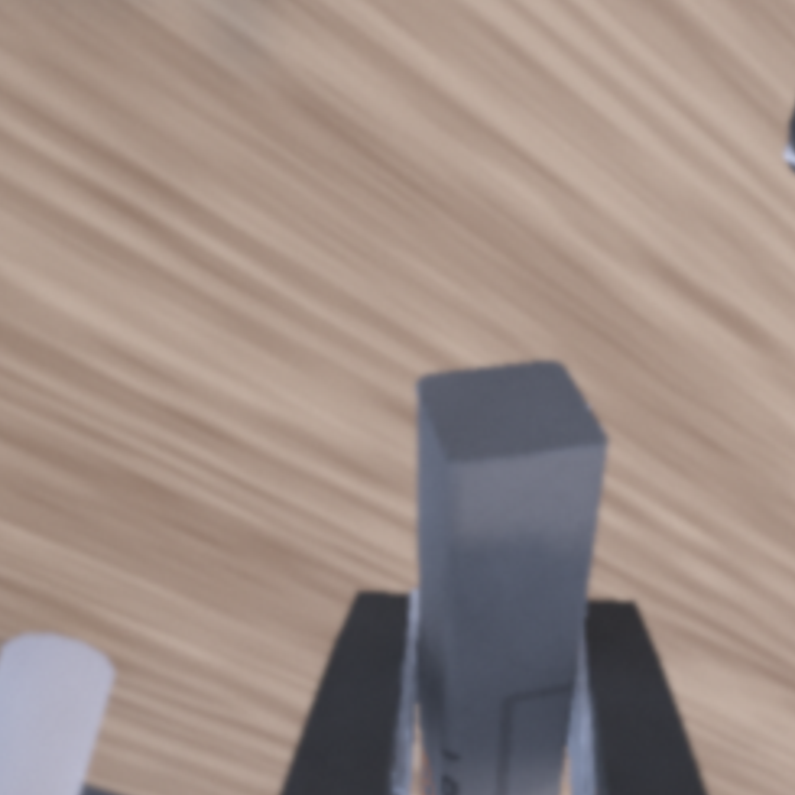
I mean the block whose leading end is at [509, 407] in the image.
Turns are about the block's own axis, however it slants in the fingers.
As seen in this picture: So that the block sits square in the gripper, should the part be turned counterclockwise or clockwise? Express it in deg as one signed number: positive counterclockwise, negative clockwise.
-16
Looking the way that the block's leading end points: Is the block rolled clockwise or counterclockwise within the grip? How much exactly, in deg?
16 deg clockwise
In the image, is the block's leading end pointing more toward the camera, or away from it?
toward
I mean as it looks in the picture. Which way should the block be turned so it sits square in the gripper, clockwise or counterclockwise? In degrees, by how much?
16 deg clockwise
